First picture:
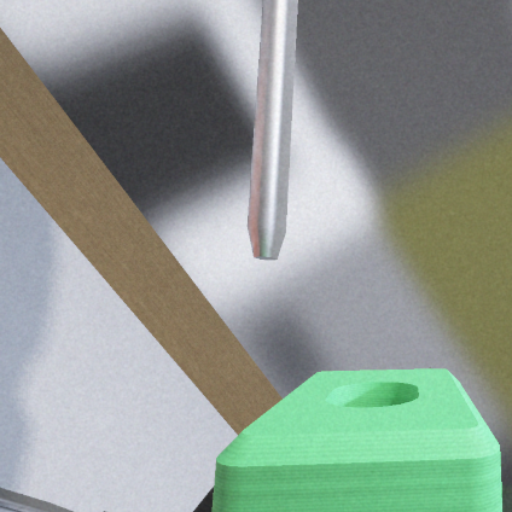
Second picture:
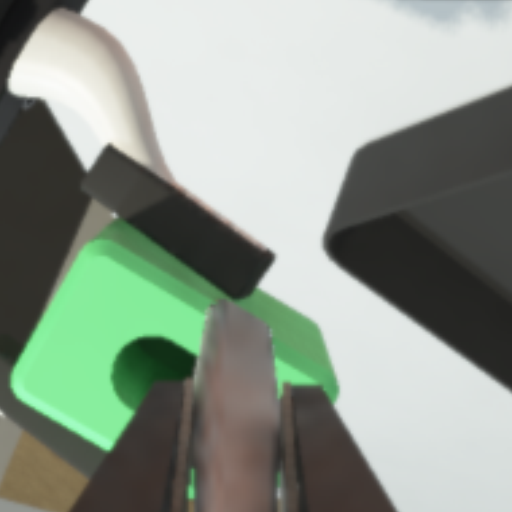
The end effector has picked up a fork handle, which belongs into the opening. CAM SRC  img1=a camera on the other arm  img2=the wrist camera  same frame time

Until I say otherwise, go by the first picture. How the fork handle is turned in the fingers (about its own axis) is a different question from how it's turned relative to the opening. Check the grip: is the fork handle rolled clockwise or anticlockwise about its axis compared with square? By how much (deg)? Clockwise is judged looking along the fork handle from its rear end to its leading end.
clockwise, 30 degrees
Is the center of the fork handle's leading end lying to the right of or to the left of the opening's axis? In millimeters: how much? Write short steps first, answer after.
Leading end at [265, 258], opening at [374, 392]
Gap along the axis ≈ 17.1 mm
Pushed straight in, it lands at [256, 392]
Its miss has a component of 117.9 px to the left
Scale that way ≈ 8.18 px/mm
Offset = 117.9 / 8.18 = 14.4 mm
Answer: left, 14.4 mm
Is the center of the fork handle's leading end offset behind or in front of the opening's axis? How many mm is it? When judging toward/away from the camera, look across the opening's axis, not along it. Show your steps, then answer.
The first picture: leading end at [265, 258], opening at [374, 392]
The second picture: leading end at [238, 319], opening at [166, 384]
Let g be the gap along the axis, d the offset away from the first picture's camera, and s the offset to the right in the first picture
s ≈ -14.4 mm
In the first picture it looks 17.4 mm out along the axis: 0.98 g + 0.18 d + 0.02 s = 17.4
In the second picture it looks 6.1 mm across the axis (right is positive): 1.0 d - 0.08 s = 6.1
Solving: g = 17.1 mm, d = 4.9 mm
Answer: behind, 4.9 mm
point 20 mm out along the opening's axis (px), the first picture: [376, 234]
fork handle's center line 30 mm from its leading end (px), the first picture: [277, 58]
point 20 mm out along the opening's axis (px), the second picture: [155, 423]
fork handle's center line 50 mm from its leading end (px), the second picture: [236, 430]
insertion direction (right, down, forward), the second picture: [0.07, -0.26, 0.96]
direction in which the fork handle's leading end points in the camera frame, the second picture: [0.06, -0.26, 0.96]
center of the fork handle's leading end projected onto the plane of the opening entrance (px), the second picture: [239, 296]
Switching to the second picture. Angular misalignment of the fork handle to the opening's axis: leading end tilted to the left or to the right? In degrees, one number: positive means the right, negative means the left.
0
